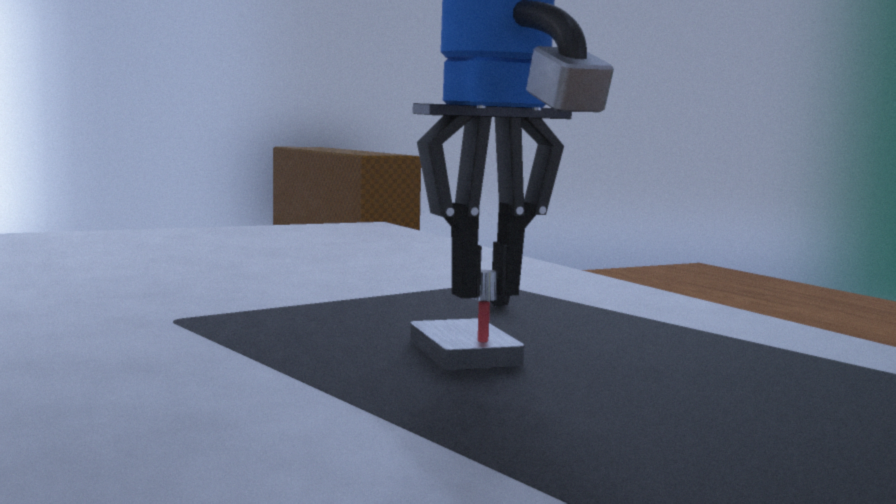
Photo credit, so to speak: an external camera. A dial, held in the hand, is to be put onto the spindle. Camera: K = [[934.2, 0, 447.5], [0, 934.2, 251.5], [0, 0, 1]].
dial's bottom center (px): (484, 298)
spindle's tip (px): (484, 301)
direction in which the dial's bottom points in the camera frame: [-0.02, 1.00, 0.09]
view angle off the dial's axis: 82 degrees
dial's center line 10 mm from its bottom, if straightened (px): (485, 281)
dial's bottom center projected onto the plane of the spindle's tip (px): (484, 301)

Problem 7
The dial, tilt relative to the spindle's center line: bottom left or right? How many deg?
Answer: right, 1 degree

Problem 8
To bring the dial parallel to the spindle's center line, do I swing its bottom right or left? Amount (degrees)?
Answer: left, 1 degree

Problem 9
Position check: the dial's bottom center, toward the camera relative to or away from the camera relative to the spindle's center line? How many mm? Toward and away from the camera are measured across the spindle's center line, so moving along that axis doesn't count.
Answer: Unclear from this view: probably between 8.0 mm toward and 6.0 mm away. A closer look or another angle would help.
